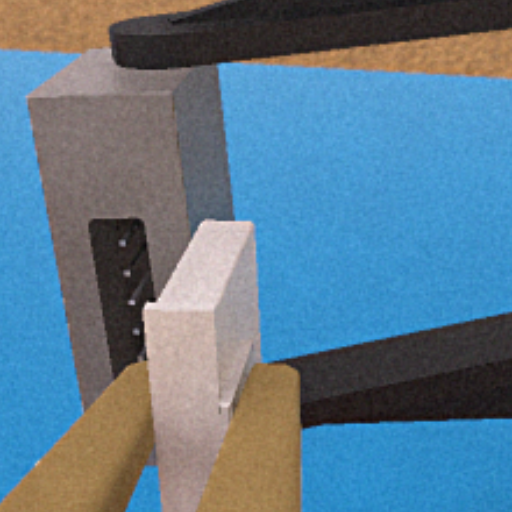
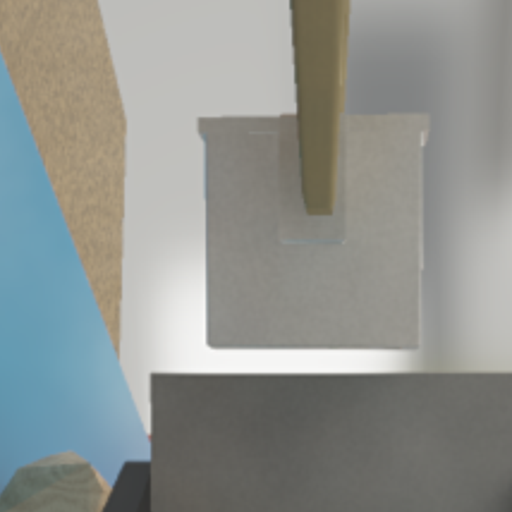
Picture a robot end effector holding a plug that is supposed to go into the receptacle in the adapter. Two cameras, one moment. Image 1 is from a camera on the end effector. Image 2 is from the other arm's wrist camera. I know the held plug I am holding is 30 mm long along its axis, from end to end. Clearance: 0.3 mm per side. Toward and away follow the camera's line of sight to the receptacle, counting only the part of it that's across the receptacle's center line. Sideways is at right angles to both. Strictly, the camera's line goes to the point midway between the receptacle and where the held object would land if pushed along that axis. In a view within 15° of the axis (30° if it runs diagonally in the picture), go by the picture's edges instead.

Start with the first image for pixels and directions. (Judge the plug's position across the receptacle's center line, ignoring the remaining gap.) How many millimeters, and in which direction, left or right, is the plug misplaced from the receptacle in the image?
11.8 mm, right

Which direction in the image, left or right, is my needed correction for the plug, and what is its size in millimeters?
Left, 11.8 mm

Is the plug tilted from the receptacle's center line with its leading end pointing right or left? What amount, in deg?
0.4° left

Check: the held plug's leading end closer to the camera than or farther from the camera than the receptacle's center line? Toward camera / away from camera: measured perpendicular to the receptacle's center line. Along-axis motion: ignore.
closer

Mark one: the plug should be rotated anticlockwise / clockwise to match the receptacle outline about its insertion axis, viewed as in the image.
anticlockwise

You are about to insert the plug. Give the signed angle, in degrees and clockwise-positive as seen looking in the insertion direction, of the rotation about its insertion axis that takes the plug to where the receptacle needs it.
-2.9°
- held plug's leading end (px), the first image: (234, 323)
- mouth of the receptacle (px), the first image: (131, 321)
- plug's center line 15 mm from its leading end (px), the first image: (213, 376)
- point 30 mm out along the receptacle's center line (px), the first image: (62, 435)
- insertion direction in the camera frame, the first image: [0.03, -0.43, 0.90]
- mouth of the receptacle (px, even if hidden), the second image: (309, 373)
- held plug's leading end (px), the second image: (313, 349)
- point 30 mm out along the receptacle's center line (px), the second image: (309, 172)
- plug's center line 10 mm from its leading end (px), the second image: (314, 273)
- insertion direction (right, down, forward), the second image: [0.00, 1.00, 0.06]
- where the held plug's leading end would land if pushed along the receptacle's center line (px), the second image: (313, 370)
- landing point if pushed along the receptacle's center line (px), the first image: (237, 314)
